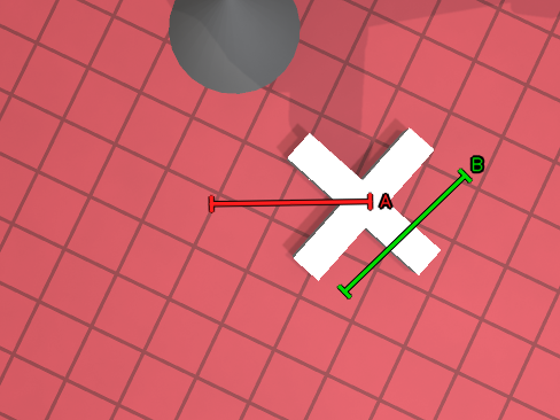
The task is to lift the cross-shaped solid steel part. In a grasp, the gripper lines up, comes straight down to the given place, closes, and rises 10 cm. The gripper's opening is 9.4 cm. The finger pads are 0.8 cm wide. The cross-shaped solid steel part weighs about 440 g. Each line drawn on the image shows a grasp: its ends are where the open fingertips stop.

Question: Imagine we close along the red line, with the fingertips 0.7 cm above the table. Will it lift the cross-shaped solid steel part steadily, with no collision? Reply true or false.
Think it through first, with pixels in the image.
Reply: Open fingertips: (211, 204) and (370, 201)
Way in: a finger hits the cross-shaped solid steel part at (374, 194).
Answer: false
